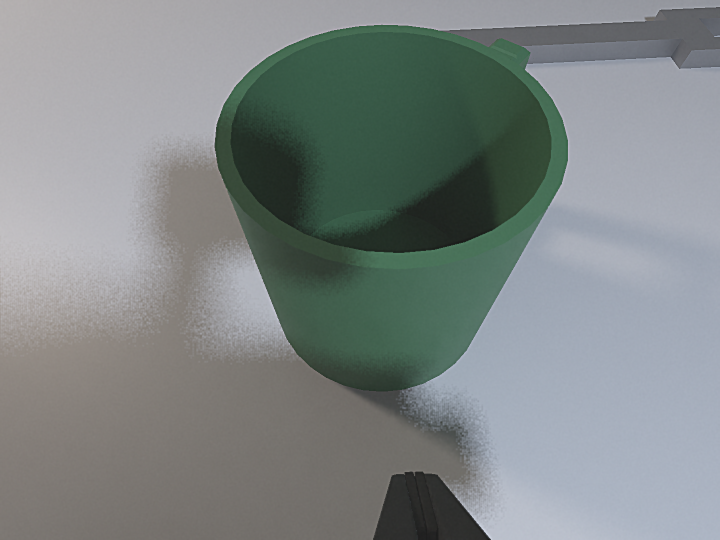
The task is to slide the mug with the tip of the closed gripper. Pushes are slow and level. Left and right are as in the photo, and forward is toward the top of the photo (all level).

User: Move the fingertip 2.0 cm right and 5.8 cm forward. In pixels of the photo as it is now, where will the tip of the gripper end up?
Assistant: (467, 265)

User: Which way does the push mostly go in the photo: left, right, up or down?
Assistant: up

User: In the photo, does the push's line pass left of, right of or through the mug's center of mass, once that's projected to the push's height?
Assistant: Right of it

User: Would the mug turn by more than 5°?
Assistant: Yes.

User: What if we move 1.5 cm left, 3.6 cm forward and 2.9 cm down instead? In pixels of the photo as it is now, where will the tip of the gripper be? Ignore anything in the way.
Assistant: (351, 370)

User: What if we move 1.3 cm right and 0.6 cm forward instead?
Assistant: (467, 458)

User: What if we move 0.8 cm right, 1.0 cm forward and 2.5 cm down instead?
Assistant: (432, 454)

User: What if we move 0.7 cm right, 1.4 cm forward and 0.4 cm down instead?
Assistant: (437, 424)

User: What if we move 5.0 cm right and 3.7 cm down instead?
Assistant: (569, 497)
